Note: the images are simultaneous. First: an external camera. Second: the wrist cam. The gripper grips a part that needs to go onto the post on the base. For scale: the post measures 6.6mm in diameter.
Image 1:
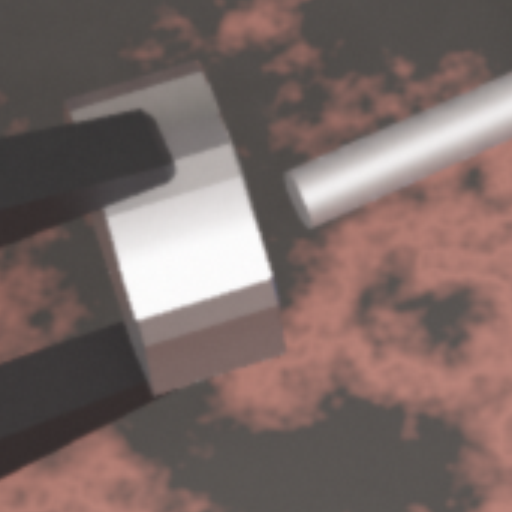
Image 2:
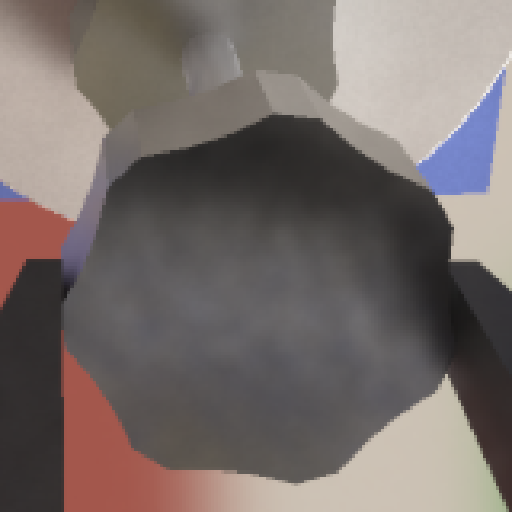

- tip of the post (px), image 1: [298, 200]
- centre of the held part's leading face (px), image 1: [240, 205]
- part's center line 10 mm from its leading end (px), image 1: [149, 233]
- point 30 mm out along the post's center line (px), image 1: [38, 315]
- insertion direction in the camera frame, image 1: [0.88, -0.39, 0.28]
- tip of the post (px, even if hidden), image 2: [261, 260]
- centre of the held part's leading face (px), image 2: [244, 248]
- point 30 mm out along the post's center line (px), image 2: [310, 449]
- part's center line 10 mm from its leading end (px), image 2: [256, 288]
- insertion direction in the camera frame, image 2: [0.00, -0.49, 0.87]
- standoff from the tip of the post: 5.0 mm
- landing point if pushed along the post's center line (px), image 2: [237, 221]
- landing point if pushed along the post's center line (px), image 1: [282, 186]
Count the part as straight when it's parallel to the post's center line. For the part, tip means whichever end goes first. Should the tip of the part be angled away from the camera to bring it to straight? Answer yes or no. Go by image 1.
yes
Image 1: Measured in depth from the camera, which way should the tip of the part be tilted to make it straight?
Away from the camera
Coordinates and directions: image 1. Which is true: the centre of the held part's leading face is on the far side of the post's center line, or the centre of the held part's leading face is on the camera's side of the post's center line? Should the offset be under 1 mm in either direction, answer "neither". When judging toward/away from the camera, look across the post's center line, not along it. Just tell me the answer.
far side
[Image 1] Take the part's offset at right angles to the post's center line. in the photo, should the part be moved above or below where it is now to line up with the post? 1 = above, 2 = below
2
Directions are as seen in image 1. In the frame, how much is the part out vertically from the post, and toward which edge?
2.0 mm, toward the top edge
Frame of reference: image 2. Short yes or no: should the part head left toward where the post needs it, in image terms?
No
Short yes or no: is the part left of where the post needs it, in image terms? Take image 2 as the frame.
Yes
